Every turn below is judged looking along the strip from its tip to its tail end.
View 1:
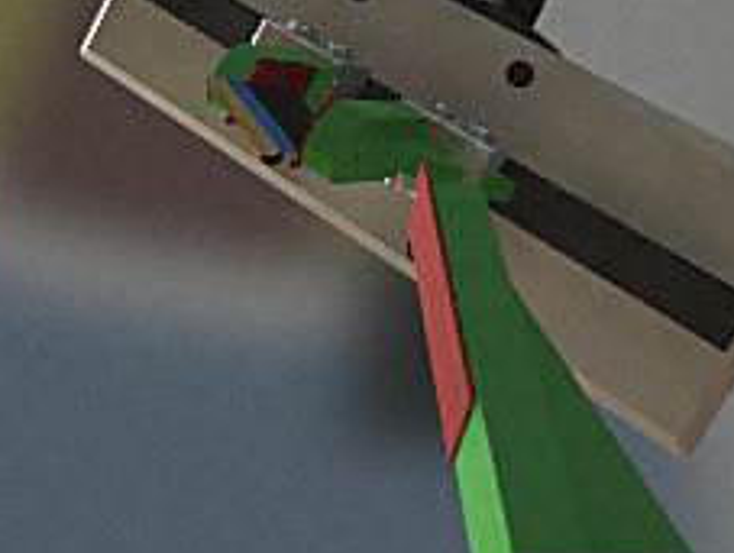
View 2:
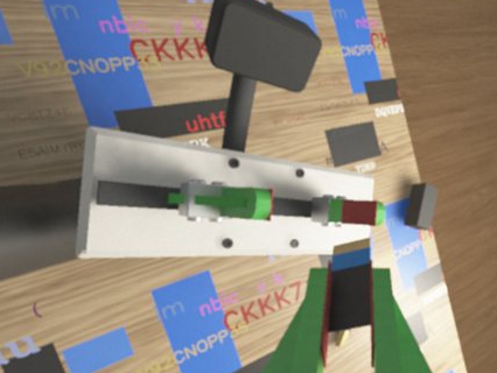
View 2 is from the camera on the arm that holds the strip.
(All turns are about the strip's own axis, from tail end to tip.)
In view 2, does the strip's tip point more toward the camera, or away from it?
away
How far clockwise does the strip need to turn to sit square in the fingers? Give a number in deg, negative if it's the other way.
-18.9
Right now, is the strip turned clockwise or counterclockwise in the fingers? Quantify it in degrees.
18.9° clockwise
